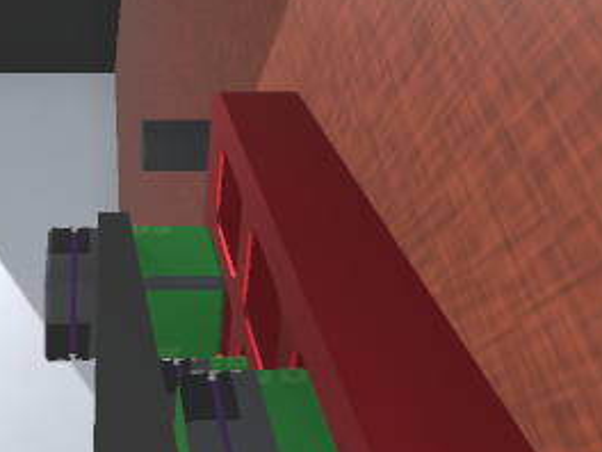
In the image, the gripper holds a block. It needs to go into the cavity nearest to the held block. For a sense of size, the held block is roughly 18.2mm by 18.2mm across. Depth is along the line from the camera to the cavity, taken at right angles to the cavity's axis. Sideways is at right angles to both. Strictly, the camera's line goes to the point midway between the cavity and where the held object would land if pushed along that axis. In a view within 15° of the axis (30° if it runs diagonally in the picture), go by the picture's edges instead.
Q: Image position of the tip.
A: (214, 288)
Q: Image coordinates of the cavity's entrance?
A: (259, 306)
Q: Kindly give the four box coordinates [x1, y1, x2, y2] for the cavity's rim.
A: [242, 222, 281, 401]
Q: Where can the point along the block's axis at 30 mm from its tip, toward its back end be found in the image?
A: (71, 291)
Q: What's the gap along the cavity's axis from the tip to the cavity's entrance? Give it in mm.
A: 9.2 mm
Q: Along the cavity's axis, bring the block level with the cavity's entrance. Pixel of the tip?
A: (258, 287)
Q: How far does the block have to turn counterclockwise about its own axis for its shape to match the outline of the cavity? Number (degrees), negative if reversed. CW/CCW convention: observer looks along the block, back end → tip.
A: -3
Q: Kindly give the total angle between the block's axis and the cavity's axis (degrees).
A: 0 deg
